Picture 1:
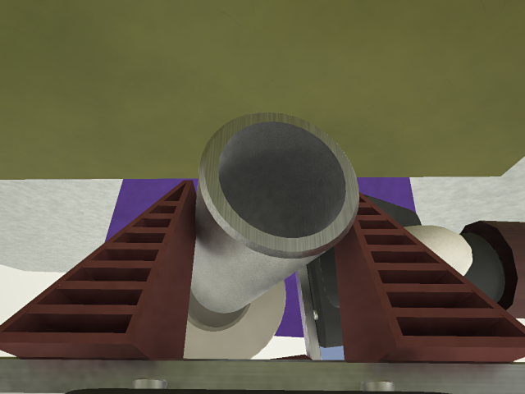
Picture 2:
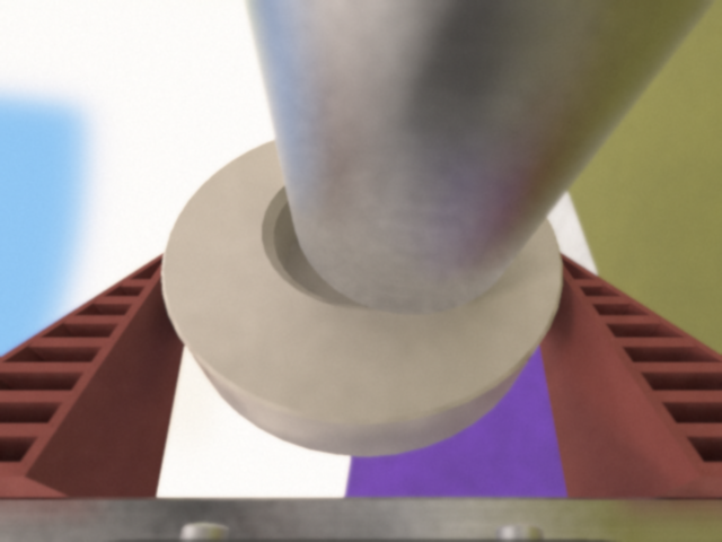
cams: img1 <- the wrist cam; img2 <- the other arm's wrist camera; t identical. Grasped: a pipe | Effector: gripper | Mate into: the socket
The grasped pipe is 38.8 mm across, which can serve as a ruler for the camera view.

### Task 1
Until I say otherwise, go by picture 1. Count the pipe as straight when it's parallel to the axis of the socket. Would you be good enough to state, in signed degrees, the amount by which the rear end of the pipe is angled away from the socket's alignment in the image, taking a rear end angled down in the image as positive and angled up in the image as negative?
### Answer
-3°
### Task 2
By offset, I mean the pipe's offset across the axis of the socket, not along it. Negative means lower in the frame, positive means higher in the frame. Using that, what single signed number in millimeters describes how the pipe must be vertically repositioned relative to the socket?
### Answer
-6.8 mm
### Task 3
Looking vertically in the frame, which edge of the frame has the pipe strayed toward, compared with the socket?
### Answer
The top edge
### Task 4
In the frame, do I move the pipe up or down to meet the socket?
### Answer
down
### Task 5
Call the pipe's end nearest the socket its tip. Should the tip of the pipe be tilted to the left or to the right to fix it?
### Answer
The tip should be tilted to the right.
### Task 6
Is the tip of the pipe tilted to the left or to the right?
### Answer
The tip is tilted to the left.
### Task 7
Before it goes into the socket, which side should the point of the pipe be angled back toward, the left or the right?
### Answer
It should be angled back toward the right.
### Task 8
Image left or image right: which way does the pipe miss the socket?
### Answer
Image right
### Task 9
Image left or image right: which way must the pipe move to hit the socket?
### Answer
Image left
